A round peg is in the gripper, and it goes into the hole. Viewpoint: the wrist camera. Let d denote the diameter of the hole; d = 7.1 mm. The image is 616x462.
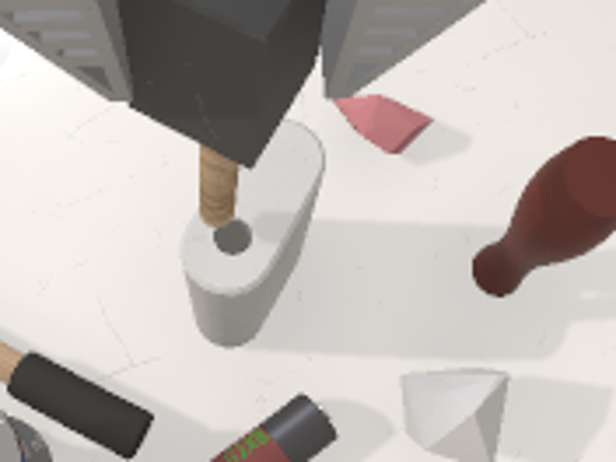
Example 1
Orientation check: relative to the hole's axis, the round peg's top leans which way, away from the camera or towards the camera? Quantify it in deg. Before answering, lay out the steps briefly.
If it were straight, the round peg would be seen about 19° from end-on
It's seen about 24° from end-on
Its top leans 24 - 19 = 5° away from the camera, so its tip points towards the camera
Final answer: 5° away

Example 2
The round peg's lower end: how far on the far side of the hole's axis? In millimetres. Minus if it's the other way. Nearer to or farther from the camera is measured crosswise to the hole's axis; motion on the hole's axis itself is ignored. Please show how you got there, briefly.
Tip at [216, 213], hole at [233, 236]
Gap along the axis ≈ 6.1 mm
Pushed straight in, it lands at [217, 224]
Its miss has a component of 12.7 px away from the camera
Scale that way ≈ 5.21 px/mm
Offset = 12.7 / 5.21 = 2.4 mm
Final answer: 2.4

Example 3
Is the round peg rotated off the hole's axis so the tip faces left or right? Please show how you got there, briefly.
Tip at [216, 213]
50 mm back along its center line: [225, 46]
If it were straight, that would be at [208, 74]
The difference has a component of 17.7 px right
At about 8.39 px/mm, that's 17.7 / 8.39 = 2.1 mm
Its top leans asin(2.1 / 50) = 2° that way, so its tip points left
Final answer: Left

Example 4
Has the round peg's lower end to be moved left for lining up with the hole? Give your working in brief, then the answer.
Tip at [216, 213], hole at [233, 236]
Gap along the axis ≈ 6.1 mm
Pushed straight in, it lands at [217, 224]
Its miss has a component of 15.4 px left
Scale that way ≈ 5.49 px/mm
Offset = 15.4 / 5.49 = 2.8 mm
Final answer: No
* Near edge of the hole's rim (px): [233, 254]
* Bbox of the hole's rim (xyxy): [213, 218, 252, 254]
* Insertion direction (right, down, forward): [0.01, 0.45, 0.89]
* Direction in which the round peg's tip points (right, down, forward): [-0.03, 0.52, 0.85]
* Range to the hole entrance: 14.4 cm
